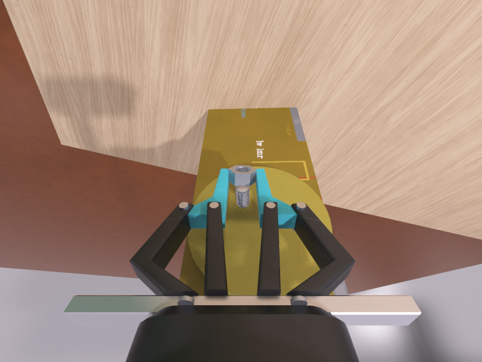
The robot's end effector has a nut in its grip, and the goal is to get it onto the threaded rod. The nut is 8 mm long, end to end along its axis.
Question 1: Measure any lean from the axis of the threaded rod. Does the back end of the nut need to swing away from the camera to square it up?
No
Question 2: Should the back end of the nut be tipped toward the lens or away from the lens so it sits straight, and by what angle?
Toward the lens, 29.6°
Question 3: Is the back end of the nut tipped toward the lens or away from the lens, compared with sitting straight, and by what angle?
Away from the lens, 29.6°
